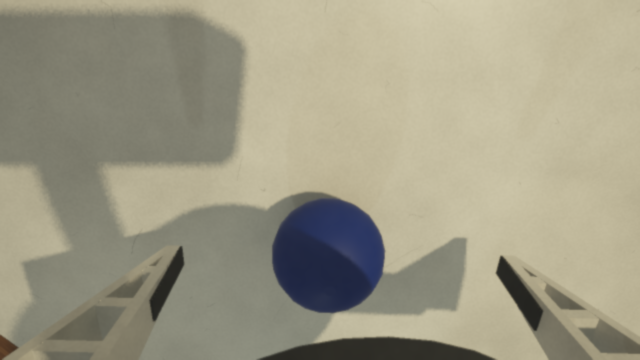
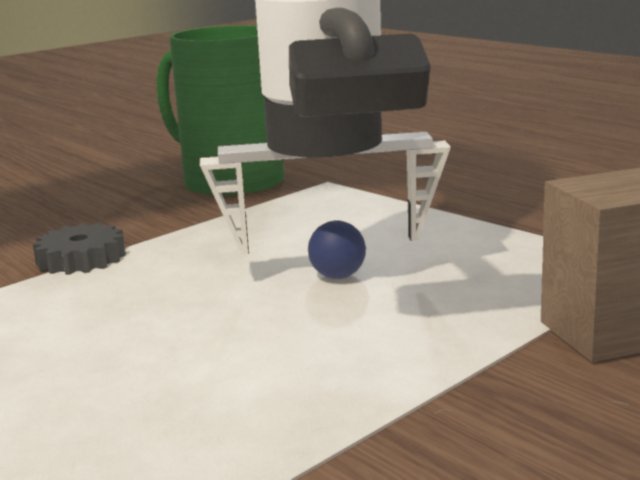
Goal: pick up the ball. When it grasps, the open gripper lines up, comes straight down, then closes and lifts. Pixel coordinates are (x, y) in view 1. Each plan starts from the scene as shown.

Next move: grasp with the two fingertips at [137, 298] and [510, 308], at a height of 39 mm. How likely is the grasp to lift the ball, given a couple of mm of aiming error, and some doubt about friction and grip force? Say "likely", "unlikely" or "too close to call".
unlikely

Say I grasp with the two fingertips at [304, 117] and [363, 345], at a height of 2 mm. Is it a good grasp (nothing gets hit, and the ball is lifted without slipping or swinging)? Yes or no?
Yes

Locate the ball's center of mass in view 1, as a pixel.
[328, 254]
